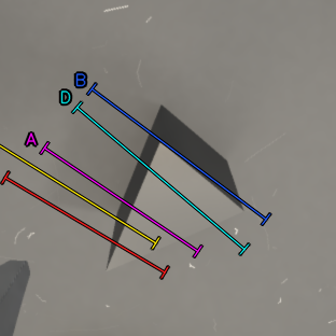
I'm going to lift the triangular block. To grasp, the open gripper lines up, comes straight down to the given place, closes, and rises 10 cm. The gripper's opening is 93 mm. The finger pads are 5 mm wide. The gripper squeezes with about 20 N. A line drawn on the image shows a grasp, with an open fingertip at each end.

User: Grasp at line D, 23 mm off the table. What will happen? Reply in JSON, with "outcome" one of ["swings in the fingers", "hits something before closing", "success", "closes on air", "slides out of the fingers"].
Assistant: {"outcome": "success"}
